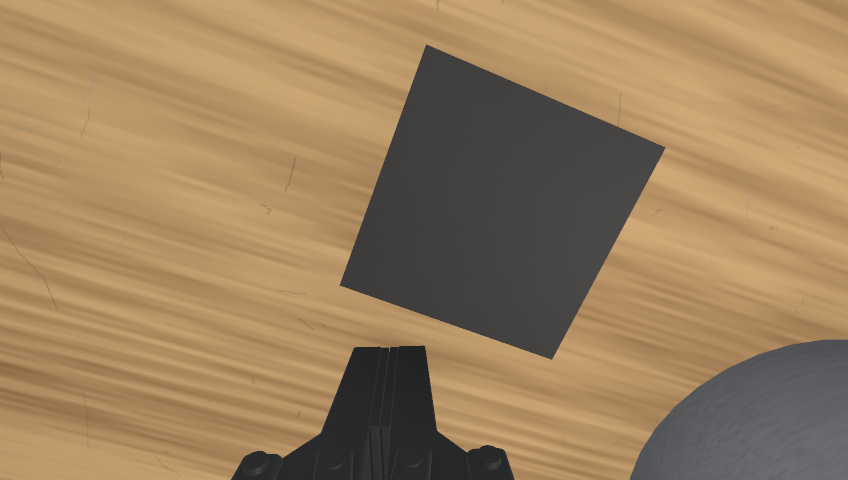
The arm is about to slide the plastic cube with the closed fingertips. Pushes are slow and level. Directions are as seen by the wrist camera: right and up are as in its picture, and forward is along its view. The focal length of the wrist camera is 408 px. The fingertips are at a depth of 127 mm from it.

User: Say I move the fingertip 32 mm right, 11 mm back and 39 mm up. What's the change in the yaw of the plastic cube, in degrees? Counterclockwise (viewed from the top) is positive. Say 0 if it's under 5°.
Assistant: 25

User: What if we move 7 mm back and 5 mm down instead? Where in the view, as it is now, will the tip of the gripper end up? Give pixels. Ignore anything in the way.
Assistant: (389, 405)
